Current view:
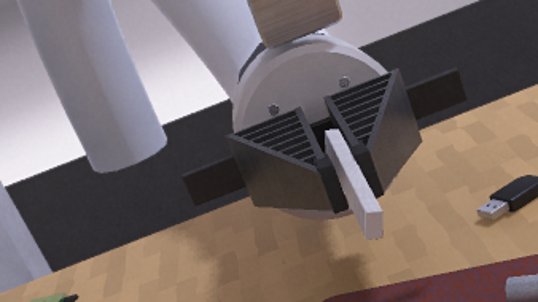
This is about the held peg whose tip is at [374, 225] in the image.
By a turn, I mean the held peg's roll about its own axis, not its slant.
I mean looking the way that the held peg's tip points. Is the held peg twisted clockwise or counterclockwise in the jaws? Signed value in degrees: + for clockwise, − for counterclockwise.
-16
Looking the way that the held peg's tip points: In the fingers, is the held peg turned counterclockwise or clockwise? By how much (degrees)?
16° counterclockwise
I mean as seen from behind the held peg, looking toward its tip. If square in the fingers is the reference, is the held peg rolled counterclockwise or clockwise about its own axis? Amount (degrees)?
16° counterclockwise
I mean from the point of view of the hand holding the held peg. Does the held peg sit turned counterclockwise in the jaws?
Yes
